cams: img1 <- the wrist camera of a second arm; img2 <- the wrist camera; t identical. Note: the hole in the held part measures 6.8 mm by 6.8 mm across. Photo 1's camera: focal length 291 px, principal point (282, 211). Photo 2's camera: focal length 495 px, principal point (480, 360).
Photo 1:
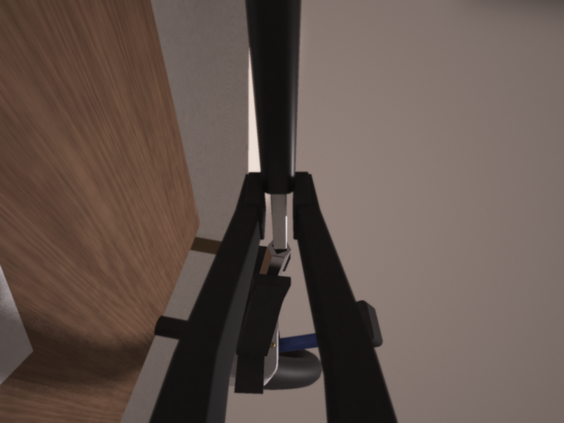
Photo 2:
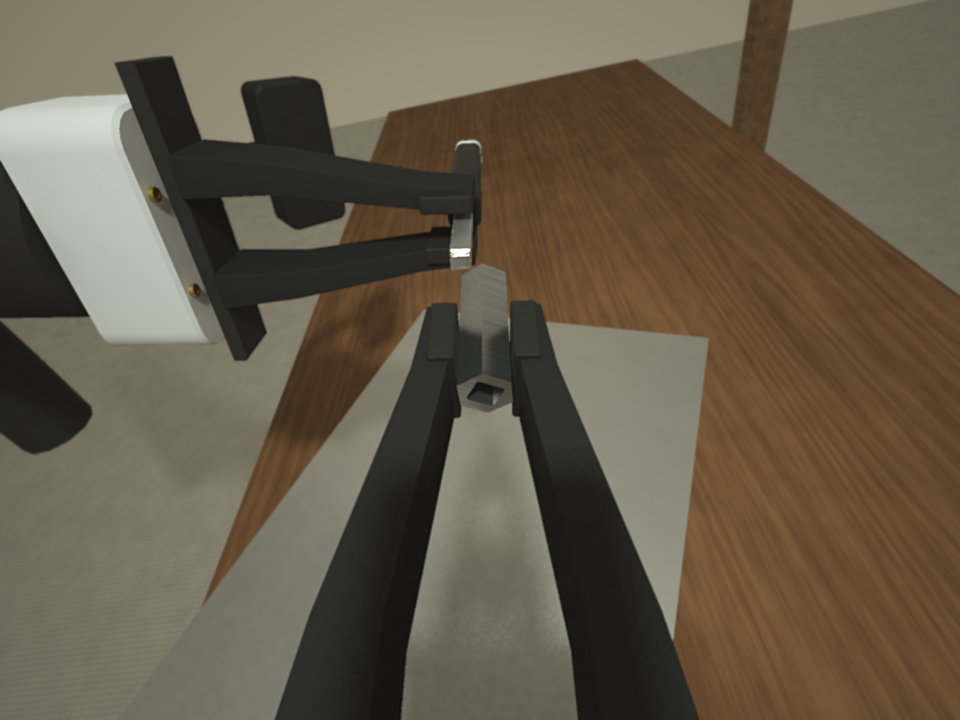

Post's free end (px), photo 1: (280, 244)
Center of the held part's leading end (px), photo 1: (279, 247)
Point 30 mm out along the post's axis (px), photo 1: (280, 273)
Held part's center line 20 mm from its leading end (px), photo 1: (273, 265)
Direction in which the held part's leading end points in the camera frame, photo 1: [0.20, -0.63, -0.75]
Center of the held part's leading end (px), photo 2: (484, 283)
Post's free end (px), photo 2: (460, 261)
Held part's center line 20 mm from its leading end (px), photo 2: (485, 333)
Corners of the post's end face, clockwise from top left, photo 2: (451, 253), (468, 252), (469, 269), (452, 269)
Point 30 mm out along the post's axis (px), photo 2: (456, 311)
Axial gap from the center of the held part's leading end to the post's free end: 13.8 mm
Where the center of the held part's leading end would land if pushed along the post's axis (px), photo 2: (484, 262)
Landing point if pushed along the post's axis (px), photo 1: (279, 233)

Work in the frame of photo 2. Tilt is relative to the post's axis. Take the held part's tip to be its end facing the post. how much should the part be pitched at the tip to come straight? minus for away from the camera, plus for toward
-12°

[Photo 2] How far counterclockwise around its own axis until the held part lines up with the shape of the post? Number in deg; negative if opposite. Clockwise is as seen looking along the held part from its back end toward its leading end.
+26

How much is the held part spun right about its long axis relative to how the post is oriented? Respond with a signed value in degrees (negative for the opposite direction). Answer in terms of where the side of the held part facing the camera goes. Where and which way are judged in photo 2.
+26
